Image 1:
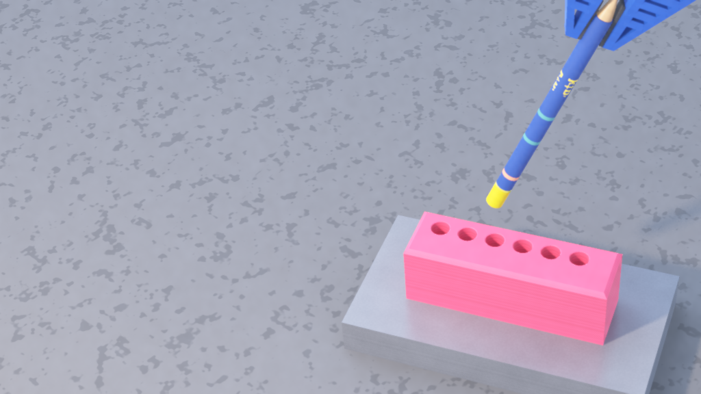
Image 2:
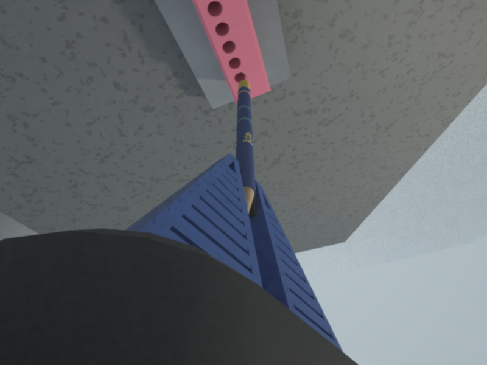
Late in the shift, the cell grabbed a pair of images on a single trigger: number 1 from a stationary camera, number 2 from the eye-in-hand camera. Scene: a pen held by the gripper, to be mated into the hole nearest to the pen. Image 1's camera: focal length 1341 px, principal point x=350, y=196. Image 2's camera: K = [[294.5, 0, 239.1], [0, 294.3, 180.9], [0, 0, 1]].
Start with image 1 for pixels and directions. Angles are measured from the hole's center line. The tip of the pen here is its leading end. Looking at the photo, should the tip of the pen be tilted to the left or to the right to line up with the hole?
To the right.

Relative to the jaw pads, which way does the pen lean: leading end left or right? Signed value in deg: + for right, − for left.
0

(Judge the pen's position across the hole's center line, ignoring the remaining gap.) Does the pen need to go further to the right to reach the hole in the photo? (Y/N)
Y

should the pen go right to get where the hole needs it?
yes
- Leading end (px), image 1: x=493, y=203
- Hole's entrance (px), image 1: x=494, y=239
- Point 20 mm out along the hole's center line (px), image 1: x=495, y=206
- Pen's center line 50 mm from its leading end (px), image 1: x=542, y=120
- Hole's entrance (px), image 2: x=234, y=63
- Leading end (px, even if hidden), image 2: x=244, y=85
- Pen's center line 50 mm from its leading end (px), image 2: x=244, y=121
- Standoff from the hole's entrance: 22.4 mm
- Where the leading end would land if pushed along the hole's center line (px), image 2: x=235, y=63
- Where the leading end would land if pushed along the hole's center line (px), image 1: x=493, y=240

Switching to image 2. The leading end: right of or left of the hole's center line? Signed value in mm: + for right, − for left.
0.6
